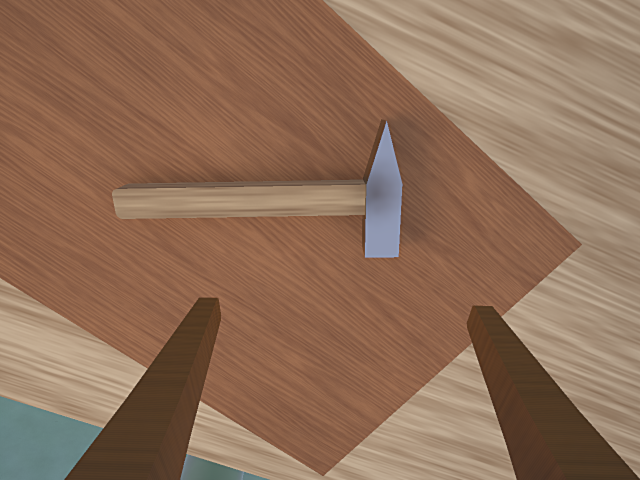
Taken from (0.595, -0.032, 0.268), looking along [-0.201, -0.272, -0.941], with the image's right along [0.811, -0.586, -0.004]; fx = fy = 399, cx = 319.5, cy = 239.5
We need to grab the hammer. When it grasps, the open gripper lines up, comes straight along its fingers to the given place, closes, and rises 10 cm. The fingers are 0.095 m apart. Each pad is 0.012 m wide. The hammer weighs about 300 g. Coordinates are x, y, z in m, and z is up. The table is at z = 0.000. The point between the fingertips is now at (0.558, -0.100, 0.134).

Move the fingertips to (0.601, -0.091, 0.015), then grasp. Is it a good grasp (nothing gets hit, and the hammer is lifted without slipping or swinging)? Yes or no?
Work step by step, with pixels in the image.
Open fingertips: (308, 168) and (458, 173)
Their height above the table: 0.015 m
Way in: clear.
The fingers overlap it by 0.009 m from their tips.
Width at the pads: 0.022 m
Once gripped, the pads press on it head-on.
Weight: about 300 g
Center of mass: (365, 201)
The pads can hold that.
Answer: Yes
